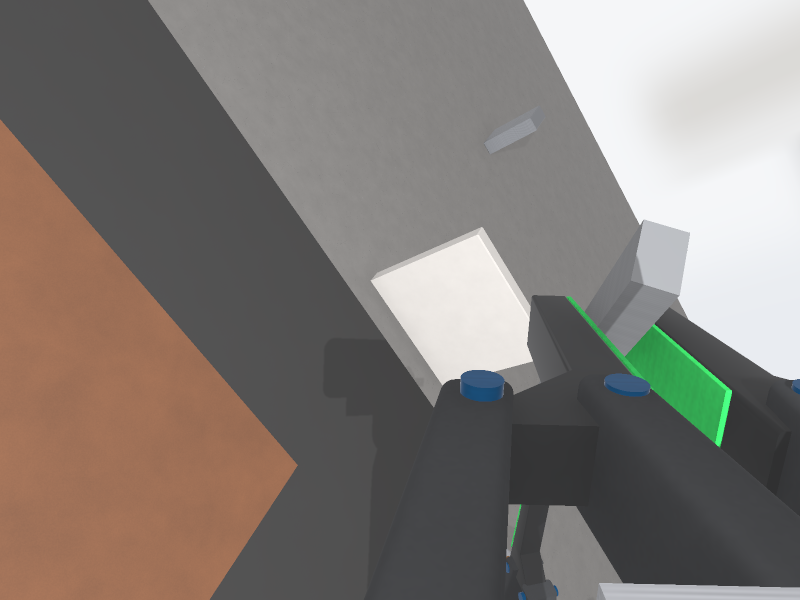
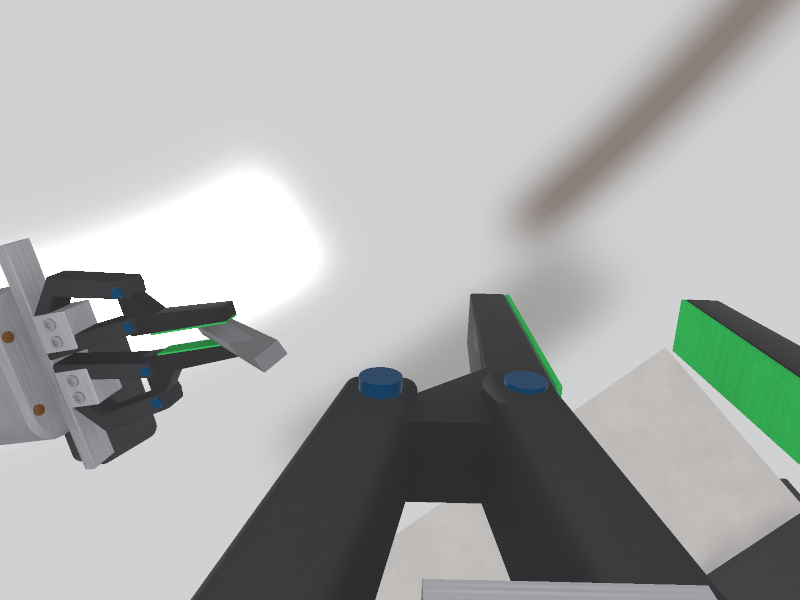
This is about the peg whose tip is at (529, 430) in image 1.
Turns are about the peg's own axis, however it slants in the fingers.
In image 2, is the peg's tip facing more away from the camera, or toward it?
toward
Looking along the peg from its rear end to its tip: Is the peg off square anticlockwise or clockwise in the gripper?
clockwise
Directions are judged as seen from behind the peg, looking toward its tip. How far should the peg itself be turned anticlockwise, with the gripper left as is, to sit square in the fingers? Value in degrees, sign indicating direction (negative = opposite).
+19
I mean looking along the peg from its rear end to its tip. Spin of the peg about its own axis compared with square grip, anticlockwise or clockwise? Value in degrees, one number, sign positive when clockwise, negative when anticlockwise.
+19
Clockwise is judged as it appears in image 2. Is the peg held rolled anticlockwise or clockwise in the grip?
anticlockwise
